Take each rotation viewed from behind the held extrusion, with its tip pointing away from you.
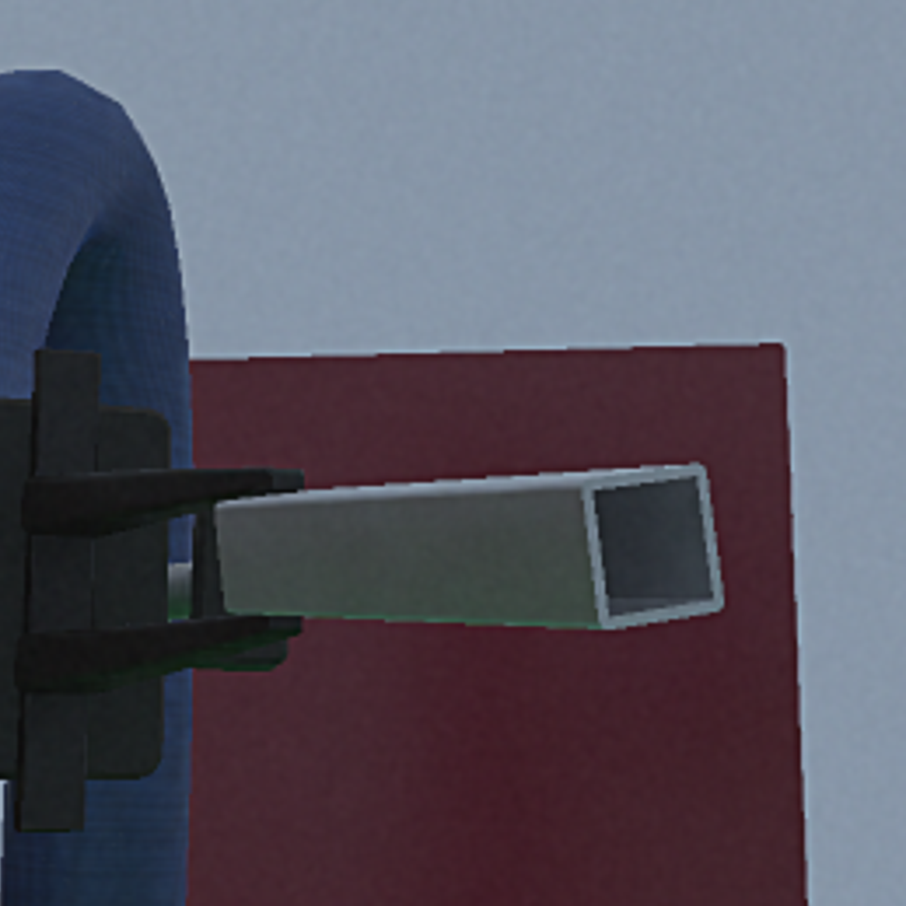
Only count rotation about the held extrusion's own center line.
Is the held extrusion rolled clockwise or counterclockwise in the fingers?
Clockwise
